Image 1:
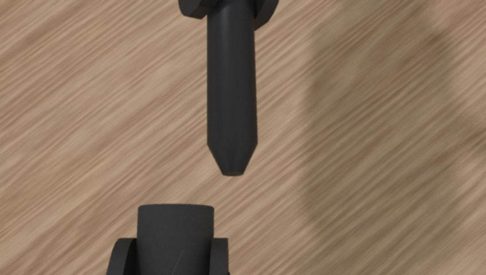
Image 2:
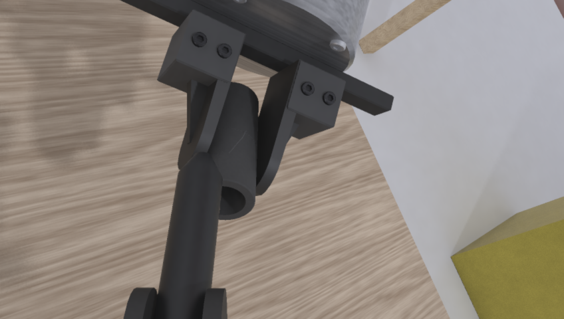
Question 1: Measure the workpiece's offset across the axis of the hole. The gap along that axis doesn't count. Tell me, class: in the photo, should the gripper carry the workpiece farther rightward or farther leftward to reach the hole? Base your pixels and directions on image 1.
It should carry it farther leftward.
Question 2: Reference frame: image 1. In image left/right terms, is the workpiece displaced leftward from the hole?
No
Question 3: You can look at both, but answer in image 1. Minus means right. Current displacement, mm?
-12.8 mm
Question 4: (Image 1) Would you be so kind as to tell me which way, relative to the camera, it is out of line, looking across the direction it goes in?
Toward the camera
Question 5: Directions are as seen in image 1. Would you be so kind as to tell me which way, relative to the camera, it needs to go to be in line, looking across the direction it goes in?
Away from the camera
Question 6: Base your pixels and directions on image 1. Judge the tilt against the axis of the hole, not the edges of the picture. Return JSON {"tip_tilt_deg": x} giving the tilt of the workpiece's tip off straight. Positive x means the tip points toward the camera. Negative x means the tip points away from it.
{"tip_tilt_deg": 5}
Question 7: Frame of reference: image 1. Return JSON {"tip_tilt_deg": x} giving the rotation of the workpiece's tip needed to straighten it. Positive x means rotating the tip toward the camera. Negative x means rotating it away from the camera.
{"tip_tilt_deg": -5}
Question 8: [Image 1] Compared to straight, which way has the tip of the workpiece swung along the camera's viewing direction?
Toward the camera
